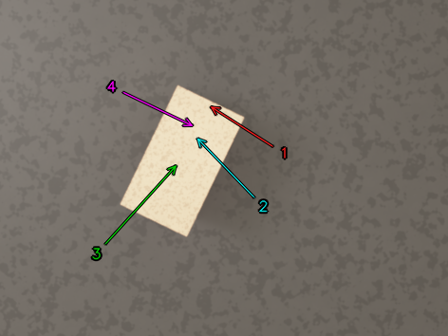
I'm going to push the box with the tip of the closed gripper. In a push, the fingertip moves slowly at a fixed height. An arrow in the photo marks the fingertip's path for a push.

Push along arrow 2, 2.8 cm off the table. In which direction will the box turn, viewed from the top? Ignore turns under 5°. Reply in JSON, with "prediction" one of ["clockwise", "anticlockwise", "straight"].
{"prediction": "anticlockwise"}
